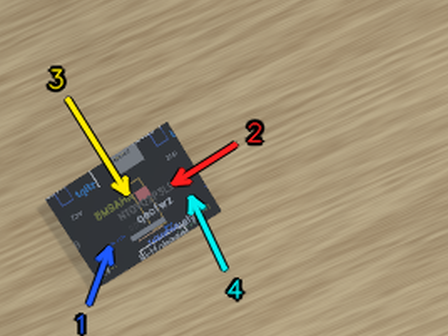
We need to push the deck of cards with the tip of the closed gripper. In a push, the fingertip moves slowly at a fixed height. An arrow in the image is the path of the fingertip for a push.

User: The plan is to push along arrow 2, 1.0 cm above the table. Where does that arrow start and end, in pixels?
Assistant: From (234, 144) to (174, 183)

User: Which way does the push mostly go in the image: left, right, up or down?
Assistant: left

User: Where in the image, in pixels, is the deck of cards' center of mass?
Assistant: (135, 206)

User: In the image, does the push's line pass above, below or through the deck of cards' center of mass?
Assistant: Through it

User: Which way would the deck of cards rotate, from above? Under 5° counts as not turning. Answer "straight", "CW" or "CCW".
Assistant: straight
